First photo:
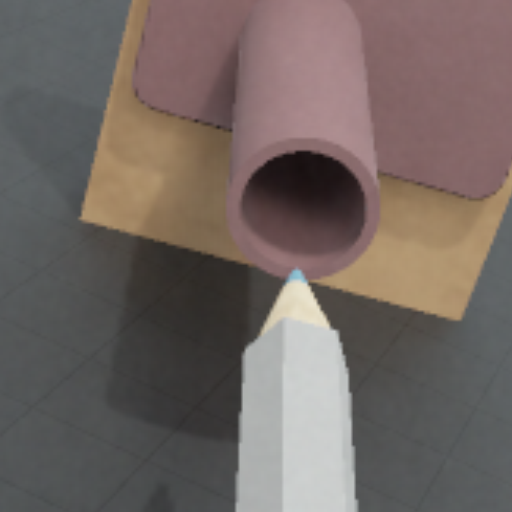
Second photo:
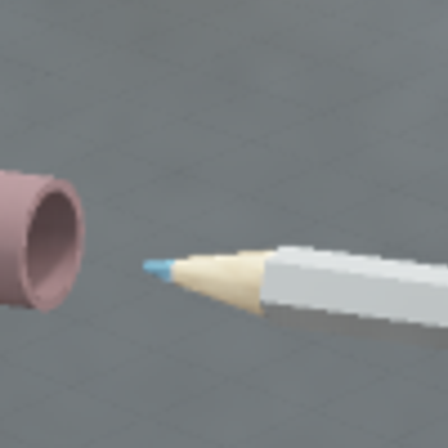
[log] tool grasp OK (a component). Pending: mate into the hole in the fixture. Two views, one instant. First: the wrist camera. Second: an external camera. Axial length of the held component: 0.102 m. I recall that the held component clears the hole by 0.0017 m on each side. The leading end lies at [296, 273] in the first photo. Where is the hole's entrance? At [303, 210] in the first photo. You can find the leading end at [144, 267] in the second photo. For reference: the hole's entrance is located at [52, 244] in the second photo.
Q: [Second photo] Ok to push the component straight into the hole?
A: Yes. It's lined up and straight, so guide it straight in.
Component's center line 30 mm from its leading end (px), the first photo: [297, 455]
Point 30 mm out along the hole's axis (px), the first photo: [305, 367]
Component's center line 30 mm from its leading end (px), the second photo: [389, 300]
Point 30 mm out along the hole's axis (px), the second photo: [293, 278]
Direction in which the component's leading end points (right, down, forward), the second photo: [-0.93, -0.15, 0.33]
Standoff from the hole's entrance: 11.8 mm
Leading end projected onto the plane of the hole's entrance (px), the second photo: [51, 254]
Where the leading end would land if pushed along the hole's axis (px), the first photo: [296, 218]
